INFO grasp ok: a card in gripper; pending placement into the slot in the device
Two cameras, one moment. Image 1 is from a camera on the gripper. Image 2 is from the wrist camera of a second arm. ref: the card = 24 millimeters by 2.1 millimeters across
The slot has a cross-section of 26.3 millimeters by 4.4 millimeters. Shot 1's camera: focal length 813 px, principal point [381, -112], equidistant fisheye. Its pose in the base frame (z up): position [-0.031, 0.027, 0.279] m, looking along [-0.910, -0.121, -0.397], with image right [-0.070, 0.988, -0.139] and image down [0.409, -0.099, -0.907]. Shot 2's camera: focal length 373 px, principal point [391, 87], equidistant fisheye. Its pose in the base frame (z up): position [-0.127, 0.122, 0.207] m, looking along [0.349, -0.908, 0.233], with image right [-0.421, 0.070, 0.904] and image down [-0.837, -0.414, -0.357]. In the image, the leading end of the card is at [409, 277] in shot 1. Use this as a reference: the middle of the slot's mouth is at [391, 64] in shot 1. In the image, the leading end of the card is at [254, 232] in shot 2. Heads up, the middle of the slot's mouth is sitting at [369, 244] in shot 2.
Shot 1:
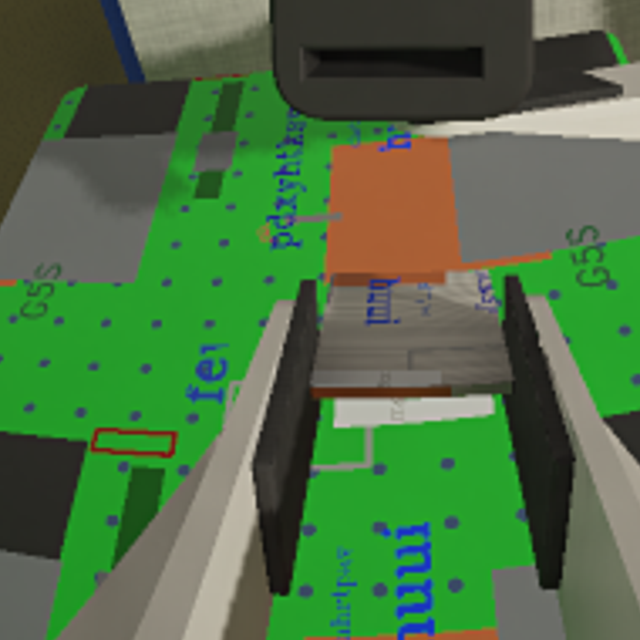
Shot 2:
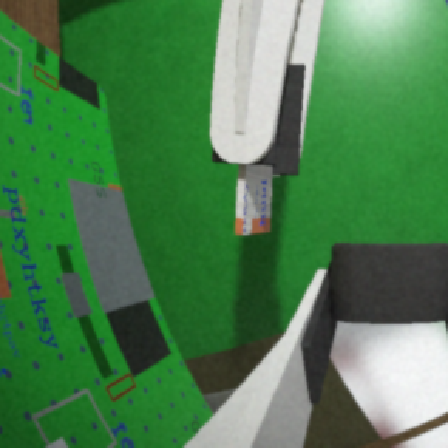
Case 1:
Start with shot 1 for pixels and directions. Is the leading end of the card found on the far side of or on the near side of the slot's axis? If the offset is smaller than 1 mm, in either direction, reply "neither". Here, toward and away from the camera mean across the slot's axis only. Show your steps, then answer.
Shot 1: leading end at [409, 277], slot at [391, 64]
Shot 2: leading end at [254, 232], slot at [369, 244]
Let g be the gap along the axis, d the offset away from shot 1's camera, and s the offset to the right in shot 1
s ≈ 12.0 mm
In shot 1 it looks 28.1 mm out along the axis: 0.23 g + 0.95 d - 0.21 s = 28.1
In shot 2 it looks 1.3 mm out along the axis: 1.0 g + 0.01 s = 1.3
Solving: g = 1.2 mm, d = 31.9 mm
Final answer: far side
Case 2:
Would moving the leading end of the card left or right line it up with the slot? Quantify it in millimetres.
left, 12.0 mm
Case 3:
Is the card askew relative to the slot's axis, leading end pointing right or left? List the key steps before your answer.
Leading end at [409, 277]
30 mm back along its center line: [411, 383]
If it were straight, that would be at [387, 383]
The difference has a component of 23.5 px right
At about 8.28 px/mm, that's 23.5 / 8.28 = 2.8 mm
Its rear end leans asin(2.8 / 30) = 5° that way, so its leading end points left
Final answer: left
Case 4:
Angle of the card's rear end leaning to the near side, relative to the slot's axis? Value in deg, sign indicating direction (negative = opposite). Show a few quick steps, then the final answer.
Leading end at [409, 277]
30 mm back along its center line: [411, 383]
If it were straight, that would be at [387, 383]
The difference has a component of 5.7 px to the near side
At about 6.54 px/mm, that's 5.7 / 6.54 = 0.9 mm
Its rear end leans asin(0.9 / 30) = 2° that way, so its leading end points to the far side
Final answer: 2
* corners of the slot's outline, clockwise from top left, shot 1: [302, 49], [481, 48], [481, 78], [303, 78]
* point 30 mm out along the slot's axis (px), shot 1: [361, 118]
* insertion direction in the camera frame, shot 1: [0.12, 0.01, 0.99]
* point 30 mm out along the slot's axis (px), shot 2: [371, 145]
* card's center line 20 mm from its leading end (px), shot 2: [257, 167]
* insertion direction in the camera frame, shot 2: [0.00, 0.91, -0.41]
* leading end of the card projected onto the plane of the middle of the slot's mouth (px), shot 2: [254, 237]
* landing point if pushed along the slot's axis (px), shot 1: [410, 274]
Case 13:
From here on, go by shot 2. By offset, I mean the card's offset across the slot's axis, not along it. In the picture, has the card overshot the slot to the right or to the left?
It has overshot to the left.
